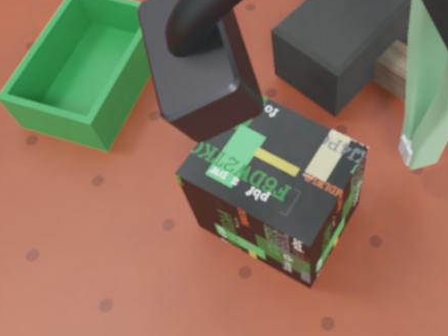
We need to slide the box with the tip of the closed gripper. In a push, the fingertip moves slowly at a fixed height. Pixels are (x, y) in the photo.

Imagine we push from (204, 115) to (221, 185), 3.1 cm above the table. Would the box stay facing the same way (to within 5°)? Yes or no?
No
